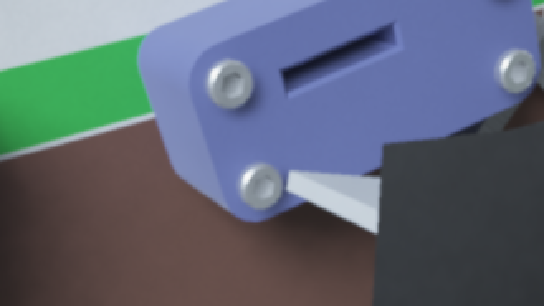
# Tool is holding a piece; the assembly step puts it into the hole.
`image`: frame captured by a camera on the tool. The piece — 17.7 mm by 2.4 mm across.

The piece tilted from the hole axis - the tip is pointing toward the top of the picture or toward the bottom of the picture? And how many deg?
1.7 deg down

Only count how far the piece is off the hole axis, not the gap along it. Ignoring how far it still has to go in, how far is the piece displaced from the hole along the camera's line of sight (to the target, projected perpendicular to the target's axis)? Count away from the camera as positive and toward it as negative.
-3 mm

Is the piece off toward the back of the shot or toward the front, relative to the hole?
Toward the front

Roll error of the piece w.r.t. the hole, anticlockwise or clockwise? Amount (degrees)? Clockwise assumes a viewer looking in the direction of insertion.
28.1 deg clockwise

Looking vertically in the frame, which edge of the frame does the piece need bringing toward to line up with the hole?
The top edge

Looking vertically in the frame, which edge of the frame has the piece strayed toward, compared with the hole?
The bottom edge

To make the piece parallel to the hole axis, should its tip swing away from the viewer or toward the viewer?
Away

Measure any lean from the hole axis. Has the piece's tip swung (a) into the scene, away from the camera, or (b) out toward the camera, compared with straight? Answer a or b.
b
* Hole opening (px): x=343, y=59
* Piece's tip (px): x=346, y=184
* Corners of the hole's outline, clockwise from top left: x=284, y=72, x=395, y=25, x=399, y=46, x=289, y=93
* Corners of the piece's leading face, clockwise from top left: x=289, y=170, x=403, y=179, x=400, y=197, x=286, y=189
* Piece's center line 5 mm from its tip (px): x=368, y=193
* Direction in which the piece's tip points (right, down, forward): [-0.47, -0.34, 0.82]
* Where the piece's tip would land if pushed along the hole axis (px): x=287, y=154
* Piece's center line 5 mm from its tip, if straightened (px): x=366, y=194
